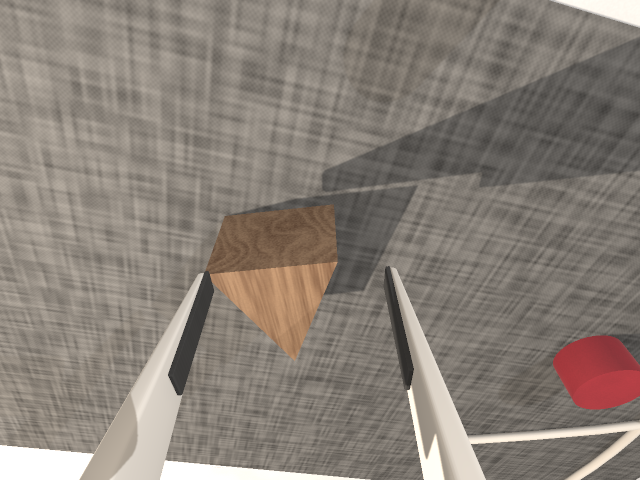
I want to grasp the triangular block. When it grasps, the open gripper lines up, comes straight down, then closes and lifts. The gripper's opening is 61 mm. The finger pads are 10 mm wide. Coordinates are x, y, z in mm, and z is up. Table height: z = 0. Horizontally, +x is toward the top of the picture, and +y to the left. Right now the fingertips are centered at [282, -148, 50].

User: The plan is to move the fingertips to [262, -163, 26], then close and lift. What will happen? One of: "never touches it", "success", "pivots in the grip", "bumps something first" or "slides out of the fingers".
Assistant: bumps something first

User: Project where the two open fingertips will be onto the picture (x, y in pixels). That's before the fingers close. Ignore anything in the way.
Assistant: [266, 274] and [406, 270]

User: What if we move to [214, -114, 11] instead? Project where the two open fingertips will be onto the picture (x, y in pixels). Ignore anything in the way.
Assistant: [186, 323] and [298, 320]

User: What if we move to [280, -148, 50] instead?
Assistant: [212, 284] and [383, 279]
